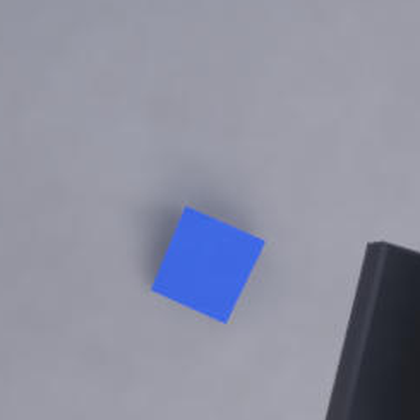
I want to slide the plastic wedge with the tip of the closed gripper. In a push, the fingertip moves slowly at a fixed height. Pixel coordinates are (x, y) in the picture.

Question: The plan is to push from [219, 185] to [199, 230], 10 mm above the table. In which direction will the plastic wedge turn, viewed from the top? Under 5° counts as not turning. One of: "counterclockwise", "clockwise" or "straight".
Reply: counterclockwise
